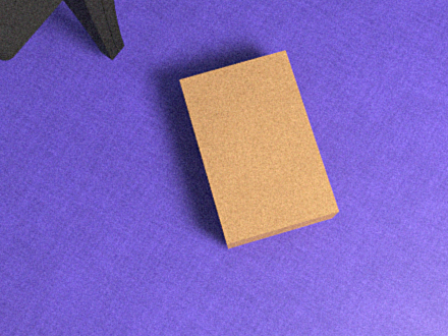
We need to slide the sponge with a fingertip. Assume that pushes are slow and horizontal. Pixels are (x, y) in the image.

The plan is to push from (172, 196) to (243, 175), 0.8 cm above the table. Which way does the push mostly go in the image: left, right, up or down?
right

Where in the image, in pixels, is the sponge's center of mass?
(256, 149)

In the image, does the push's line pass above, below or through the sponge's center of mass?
Below it

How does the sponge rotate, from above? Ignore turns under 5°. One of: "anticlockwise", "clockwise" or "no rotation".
anticlockwise
